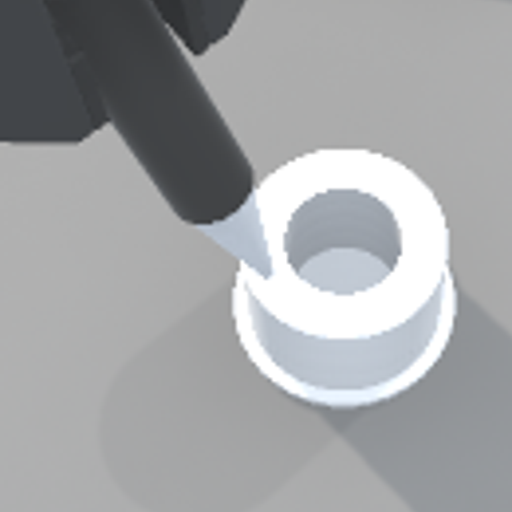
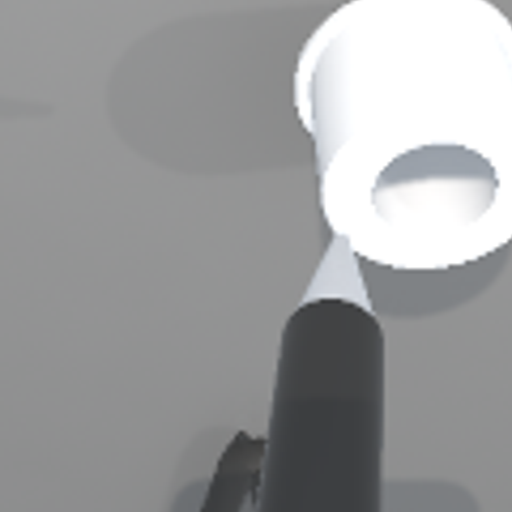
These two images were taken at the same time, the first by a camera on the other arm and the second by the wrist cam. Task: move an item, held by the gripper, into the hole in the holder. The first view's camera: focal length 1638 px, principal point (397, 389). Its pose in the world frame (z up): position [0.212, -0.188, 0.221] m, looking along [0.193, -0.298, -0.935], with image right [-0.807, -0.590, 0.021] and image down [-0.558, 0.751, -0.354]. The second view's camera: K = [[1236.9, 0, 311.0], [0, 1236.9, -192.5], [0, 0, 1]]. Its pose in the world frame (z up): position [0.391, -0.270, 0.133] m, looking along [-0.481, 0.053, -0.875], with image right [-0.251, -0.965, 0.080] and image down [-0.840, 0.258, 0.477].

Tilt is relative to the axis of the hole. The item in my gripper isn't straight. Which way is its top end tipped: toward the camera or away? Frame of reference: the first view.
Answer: Away from the camera.
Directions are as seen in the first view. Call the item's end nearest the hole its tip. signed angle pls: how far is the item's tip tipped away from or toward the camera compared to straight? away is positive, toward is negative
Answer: -9°
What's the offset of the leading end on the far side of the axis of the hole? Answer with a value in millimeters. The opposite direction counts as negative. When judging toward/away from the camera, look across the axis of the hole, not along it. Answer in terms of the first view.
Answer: -7.0
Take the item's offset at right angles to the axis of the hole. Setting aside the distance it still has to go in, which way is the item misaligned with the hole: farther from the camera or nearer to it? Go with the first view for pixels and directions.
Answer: Nearer
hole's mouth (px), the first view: (343, 240)
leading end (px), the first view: (267, 272)
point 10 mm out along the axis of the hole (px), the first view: (342, 206)
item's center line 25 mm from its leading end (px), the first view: (195, 162)
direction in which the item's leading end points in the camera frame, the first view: [0.27, 0.46, 0.85]
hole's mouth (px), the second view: (434, 191)
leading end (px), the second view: (341, 239)
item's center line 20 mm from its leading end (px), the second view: (332, 344)
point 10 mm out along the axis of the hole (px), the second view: (449, 254)
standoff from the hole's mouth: 6.6 mm
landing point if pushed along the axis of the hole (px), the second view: (336, 197)
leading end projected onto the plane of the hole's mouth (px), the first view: (270, 293)
